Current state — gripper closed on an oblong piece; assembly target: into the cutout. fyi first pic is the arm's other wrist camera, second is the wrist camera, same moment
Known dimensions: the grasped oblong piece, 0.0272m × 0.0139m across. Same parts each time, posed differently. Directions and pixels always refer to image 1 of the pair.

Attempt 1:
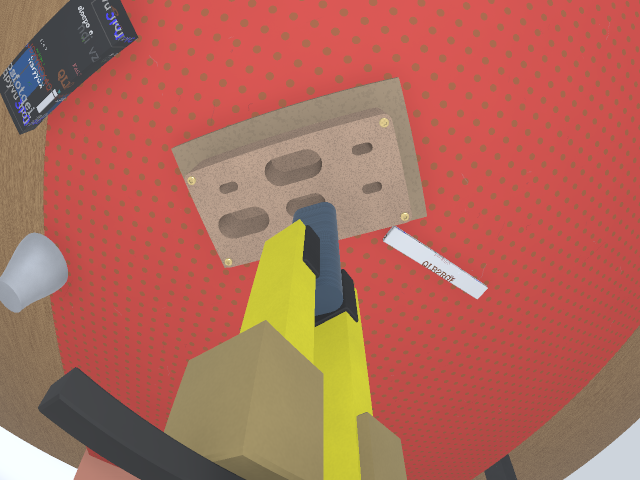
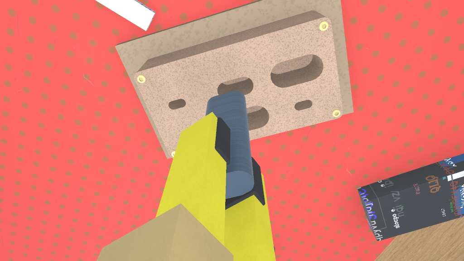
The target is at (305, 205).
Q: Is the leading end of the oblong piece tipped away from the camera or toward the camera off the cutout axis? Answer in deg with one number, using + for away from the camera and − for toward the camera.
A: 1.3
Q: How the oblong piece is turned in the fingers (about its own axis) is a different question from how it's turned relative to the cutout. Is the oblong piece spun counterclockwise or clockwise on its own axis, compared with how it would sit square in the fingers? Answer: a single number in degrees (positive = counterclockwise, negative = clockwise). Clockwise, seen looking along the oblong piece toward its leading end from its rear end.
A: -17.9
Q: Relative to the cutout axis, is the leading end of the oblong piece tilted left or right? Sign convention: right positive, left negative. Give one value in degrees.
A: 0.4
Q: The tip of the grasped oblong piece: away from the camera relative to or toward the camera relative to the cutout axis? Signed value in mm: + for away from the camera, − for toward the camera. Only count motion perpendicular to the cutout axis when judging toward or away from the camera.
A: -3.0
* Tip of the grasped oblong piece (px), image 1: (314, 215)

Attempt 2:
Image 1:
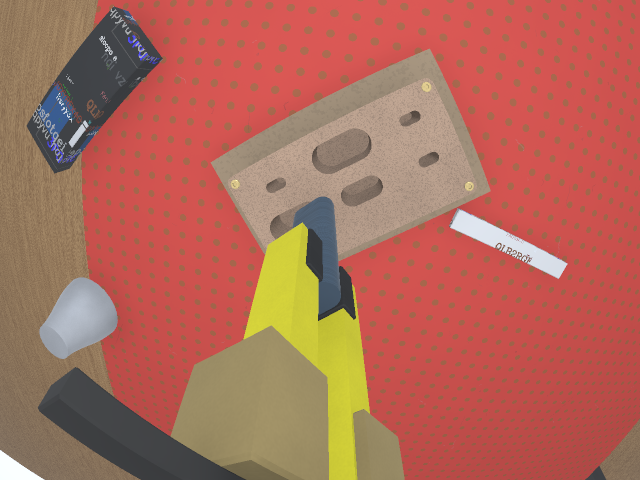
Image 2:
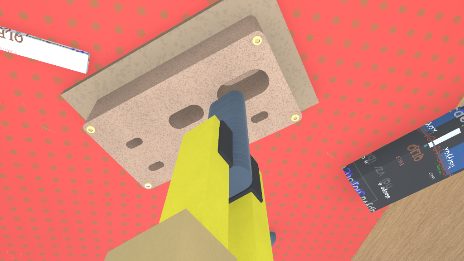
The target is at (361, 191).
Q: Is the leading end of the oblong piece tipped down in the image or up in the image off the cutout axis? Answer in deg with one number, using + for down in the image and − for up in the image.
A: -7.5
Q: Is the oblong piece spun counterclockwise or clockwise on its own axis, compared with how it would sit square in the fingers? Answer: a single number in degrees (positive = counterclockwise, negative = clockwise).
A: 0.0
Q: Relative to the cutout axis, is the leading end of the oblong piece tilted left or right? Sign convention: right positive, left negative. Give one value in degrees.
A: -4.4
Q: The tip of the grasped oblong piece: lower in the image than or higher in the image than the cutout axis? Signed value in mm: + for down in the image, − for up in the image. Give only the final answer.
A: 12.8
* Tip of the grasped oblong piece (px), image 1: (313, 212)
